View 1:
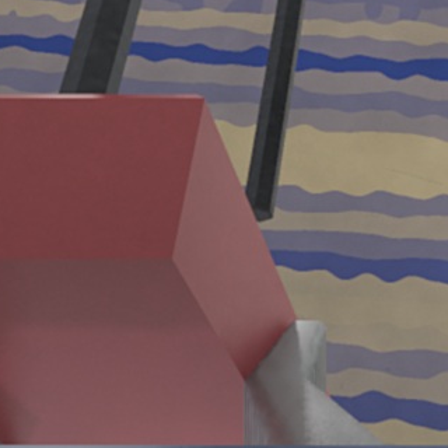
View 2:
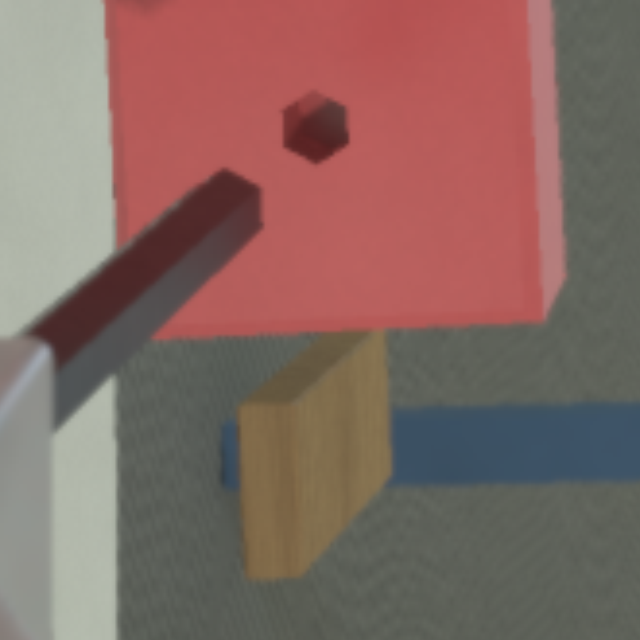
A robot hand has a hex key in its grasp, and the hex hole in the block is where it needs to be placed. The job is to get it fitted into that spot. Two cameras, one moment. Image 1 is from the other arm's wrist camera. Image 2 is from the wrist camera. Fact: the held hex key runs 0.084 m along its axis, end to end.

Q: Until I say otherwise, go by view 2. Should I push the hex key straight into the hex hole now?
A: Yes. It's lined up and straight, so guide it straight in.
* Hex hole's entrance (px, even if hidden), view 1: [228, 397]
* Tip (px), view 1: [257, 215]
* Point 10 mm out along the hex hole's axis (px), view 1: [239, 331]
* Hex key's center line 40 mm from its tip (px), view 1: [288, 19]
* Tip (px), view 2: [227, 208]
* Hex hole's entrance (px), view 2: [315, 127]
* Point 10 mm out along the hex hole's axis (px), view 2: [288, 152]
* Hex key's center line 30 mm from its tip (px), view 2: [102, 320]
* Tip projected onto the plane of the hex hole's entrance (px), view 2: [315, 127]
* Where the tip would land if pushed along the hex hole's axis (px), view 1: [228, 397]
